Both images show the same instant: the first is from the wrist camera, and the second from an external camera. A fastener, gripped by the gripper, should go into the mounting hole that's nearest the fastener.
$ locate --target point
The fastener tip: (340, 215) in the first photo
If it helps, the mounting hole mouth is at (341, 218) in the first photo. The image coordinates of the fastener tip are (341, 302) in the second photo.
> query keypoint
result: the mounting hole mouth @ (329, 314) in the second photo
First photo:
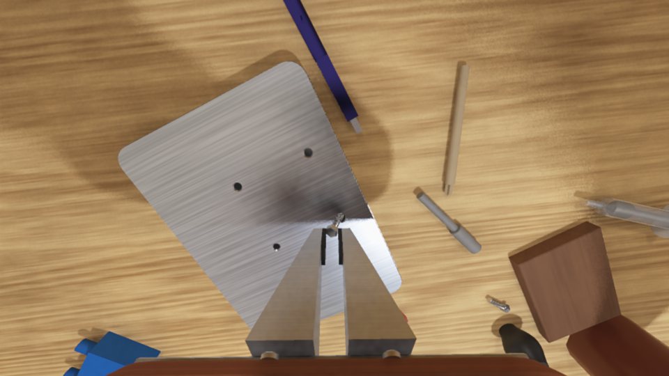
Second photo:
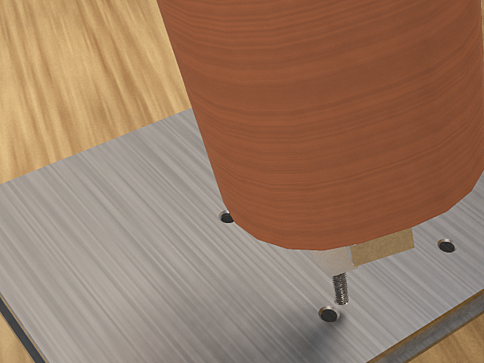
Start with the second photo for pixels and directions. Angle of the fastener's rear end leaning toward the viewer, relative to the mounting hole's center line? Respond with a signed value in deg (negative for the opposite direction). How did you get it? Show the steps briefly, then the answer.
Leading end at (341, 302)
10 mm back along its center line: (338, 270)
If it were straight, that would be at (345, 277)
The difference has a component of 7.3 px away from the viewer
At about 2.71 px/mm, that's 7.3 / 2.71 = 2.7 mm
Its rear end leans asin(2.7 / 10) = 16° that way, so its leading end points toward the viewer
So: -16

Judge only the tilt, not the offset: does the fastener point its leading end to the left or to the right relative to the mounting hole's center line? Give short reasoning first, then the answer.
Leading end at (341, 302)
10 mm back along its center line: (338, 270)
If it were straight, that would be at (345, 277)
The difference has a component of 7.8 px to the left
At about 3.77 px/mm, that's 7.8 / 3.77 = 2.1 mm
Its rear end leans asin(2.1 / 10) = 12° that way, so its leading end points to the right
So: right

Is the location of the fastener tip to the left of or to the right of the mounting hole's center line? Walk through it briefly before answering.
Leading end at (341, 302), mounting hole at (329, 314)
Gap along the axis ≈ 3.1 mm
Pushed straight in, it lands at (340, 309)
Its miss has a component of 10.6 px to the right
Scale that way ≈ 3.67 px/mm
Offset = 10.6 / 3.67 = 2.9 mm
So: right

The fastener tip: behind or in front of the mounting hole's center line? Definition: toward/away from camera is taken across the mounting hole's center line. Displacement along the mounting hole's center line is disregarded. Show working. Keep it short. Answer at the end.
The second photo: leading end at (341, 302), mounting hole at (329, 314)
The first photo: leading end at (340, 215), mounting hole at (341, 218)
Let g be the gap along the axis, d the offset away from the second photo's camera, and s the offset to the right in the second photo
s ≈ 2.9 mm
In the second photo it looks 3.7 mm out along the axis: 0.66 g + 0.75 d - 0.01 s = 3.7
In the first photo it looks -1.9 mm out along the axis: 0.45 g - 0.44 d - 0.78 s = -1.9
Solving: g = 3.0 mm, d = 2.3 mm
So: behind
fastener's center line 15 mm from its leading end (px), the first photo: (333, 228)
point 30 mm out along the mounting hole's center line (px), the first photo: (345, 244)
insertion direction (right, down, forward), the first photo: [-0.03, -0.33, 0.94]
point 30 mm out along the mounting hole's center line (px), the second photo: (340, 235)
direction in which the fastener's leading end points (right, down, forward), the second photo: [0.13, 0.91, 0.39]
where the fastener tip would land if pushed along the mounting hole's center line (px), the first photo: (340, 213)

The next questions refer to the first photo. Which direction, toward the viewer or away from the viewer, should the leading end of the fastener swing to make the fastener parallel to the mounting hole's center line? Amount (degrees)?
away, 3°

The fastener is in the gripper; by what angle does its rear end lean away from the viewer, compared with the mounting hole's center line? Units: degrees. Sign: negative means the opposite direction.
3

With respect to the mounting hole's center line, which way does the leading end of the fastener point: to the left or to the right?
right
